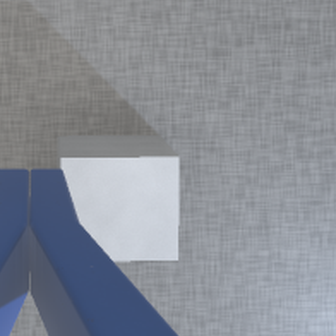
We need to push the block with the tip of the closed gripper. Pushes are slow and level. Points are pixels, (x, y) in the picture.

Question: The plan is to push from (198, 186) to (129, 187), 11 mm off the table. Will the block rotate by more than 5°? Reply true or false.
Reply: false

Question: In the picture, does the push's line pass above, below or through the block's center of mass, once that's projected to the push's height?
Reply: Through it

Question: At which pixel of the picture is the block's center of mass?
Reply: (113, 194)

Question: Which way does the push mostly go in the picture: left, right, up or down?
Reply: left
